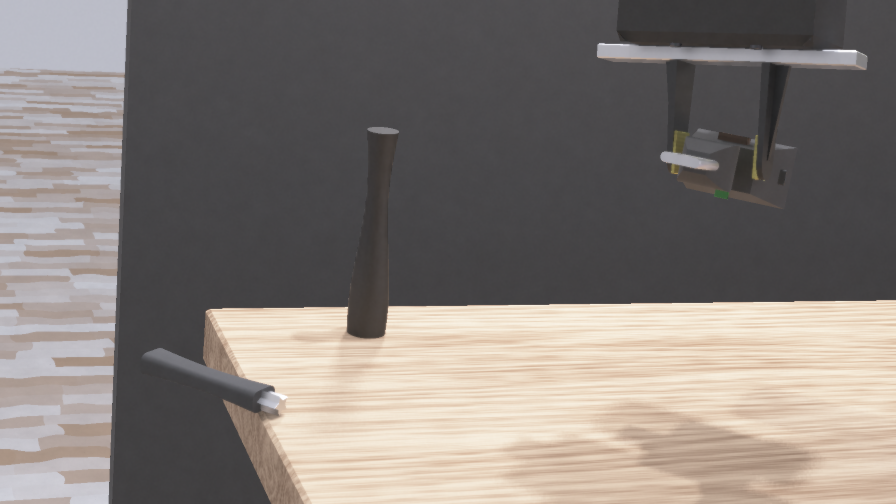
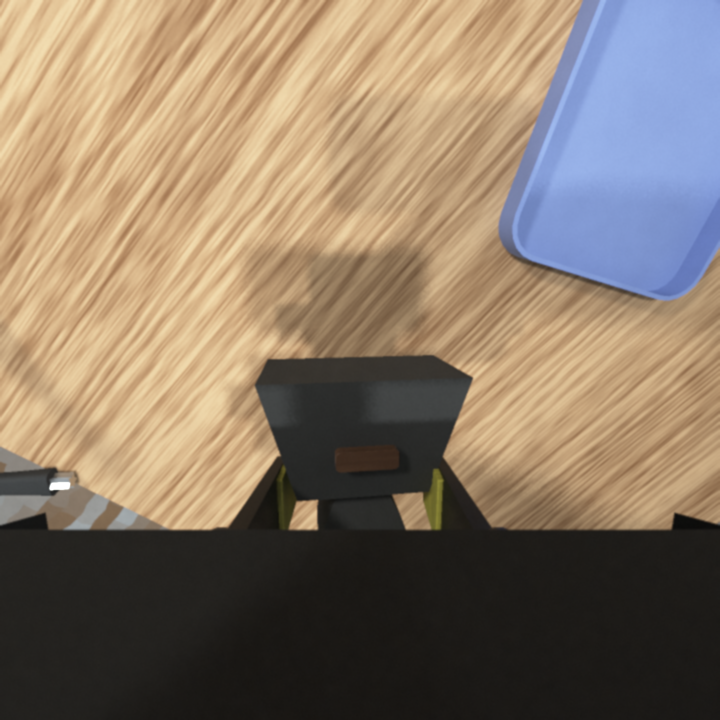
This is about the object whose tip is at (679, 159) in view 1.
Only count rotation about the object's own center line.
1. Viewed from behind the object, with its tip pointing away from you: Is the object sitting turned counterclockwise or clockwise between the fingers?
counterclockwise
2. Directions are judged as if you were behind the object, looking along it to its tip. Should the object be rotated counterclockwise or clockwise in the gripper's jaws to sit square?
clockwise
